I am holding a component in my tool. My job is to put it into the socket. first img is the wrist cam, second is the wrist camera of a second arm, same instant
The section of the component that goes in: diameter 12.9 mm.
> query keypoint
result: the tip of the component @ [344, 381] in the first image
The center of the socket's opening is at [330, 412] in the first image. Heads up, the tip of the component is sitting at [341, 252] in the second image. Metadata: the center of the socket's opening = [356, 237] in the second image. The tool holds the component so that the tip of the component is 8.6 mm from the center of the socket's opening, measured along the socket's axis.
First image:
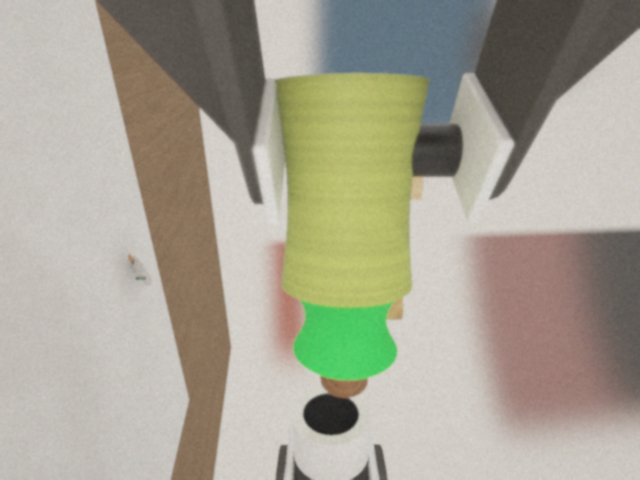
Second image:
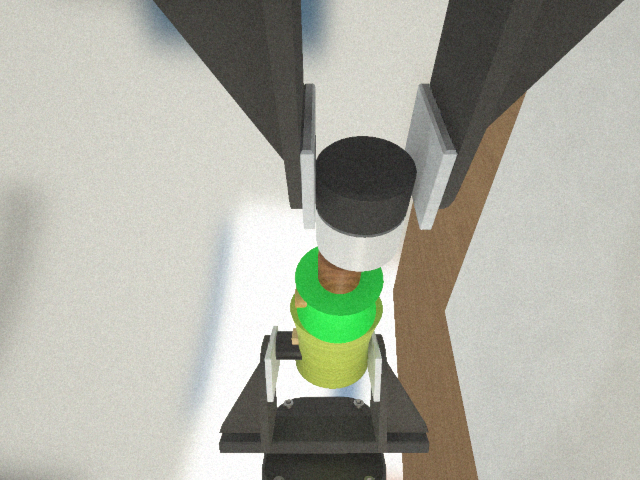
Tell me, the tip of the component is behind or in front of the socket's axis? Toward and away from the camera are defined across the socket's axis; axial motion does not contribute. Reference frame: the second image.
behind
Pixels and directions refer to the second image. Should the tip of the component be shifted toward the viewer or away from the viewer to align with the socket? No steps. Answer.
toward
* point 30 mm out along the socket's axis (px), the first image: [330, 315]
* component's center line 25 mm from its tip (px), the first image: [345, 298]
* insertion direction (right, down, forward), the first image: [0.01, 0.95, 0.30]
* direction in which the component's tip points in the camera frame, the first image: [0.00, 0.95, 0.31]
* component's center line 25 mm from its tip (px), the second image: [337, 299]
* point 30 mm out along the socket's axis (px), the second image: [349, 298]
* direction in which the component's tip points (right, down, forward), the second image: [0.01, -0.65, -0.76]
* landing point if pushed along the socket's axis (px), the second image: [342, 232]
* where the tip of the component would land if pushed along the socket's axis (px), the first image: [343, 407]
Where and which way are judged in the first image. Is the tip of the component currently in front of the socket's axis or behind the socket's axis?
behind
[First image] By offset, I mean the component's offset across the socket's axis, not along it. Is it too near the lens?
No
